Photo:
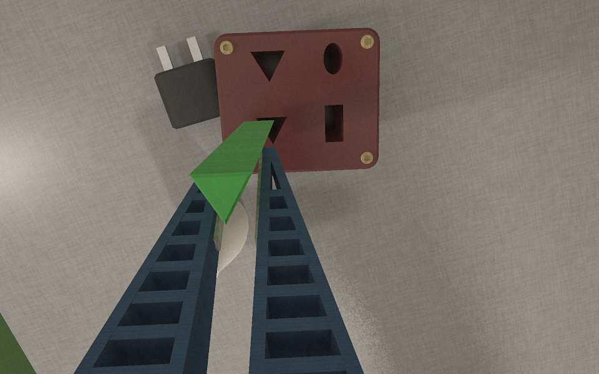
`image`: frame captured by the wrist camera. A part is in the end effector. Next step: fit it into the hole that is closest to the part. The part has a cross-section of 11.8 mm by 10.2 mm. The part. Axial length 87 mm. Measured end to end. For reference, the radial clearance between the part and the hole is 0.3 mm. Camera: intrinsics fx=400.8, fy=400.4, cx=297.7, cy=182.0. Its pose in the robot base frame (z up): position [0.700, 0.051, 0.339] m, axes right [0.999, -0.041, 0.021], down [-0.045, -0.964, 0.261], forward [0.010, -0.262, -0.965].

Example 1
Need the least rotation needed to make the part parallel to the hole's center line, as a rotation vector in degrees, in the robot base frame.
[0, 1, 0]
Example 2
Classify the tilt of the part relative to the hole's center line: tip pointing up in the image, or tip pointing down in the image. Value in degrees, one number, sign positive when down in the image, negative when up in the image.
0
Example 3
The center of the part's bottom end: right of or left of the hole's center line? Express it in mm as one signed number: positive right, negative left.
-4
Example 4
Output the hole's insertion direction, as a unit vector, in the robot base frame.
[0.00, 0.00, -1.00]
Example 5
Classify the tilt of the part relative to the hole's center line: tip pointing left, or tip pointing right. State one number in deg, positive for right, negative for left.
1
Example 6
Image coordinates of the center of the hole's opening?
(272, 126)
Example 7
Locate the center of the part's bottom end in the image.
(259, 129)
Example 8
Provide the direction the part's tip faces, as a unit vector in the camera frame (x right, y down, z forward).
[-0.01, -0.26, 0.97]
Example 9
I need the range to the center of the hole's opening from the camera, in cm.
16.9 cm
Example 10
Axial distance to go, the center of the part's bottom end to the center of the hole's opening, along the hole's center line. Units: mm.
Can't tell exactly from nearly end-on: probably 0 to 17 mm. A side view would help.
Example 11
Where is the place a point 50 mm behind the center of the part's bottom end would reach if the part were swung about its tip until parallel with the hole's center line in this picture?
(246, 153)
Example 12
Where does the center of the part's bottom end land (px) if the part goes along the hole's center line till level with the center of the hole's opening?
(261, 126)
